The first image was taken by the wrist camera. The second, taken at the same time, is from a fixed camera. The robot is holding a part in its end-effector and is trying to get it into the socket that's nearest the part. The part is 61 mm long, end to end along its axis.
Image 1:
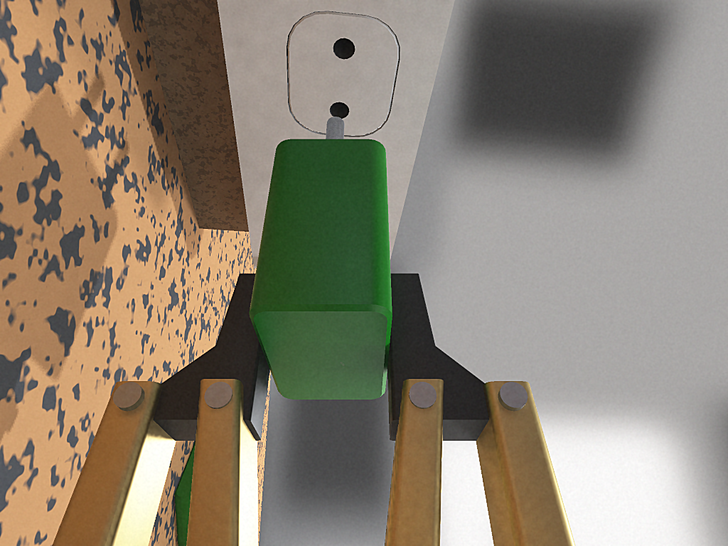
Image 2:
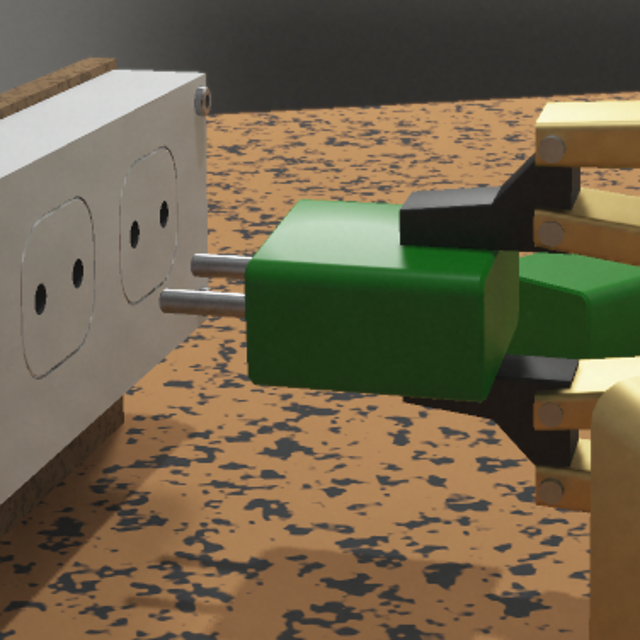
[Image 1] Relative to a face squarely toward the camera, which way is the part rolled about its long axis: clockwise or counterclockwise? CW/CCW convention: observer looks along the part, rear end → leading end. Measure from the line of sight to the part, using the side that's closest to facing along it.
counterclockwise
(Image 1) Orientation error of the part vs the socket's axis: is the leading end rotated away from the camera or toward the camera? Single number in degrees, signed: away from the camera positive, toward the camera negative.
0
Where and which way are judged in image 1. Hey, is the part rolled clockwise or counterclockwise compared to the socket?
counterclockwise
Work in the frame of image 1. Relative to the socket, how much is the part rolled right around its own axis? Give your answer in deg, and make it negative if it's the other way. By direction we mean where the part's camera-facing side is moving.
-6
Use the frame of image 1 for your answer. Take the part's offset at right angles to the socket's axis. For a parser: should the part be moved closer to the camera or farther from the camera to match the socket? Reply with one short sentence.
It should be moved closer to the camera.
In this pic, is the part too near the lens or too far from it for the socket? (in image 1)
Too far
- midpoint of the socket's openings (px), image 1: (341, 81)
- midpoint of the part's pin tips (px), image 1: (337, 152)
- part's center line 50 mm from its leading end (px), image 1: (329, 313)
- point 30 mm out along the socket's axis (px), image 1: (338, 153)
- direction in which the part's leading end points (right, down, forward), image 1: [0.00, -0.81, 0.58]
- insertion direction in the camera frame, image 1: [0.00, -0.81, 0.58]
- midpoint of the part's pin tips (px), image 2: (177, 282)
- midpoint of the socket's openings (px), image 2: (59, 286)
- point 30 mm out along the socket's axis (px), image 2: (214, 296)
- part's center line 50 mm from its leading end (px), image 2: (442, 299)
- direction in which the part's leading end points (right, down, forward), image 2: [-0.97, -0.04, 0.25]
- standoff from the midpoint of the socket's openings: 20.4 mm
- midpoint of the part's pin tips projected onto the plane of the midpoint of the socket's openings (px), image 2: (74, 275)
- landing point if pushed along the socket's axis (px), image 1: (339, 105)
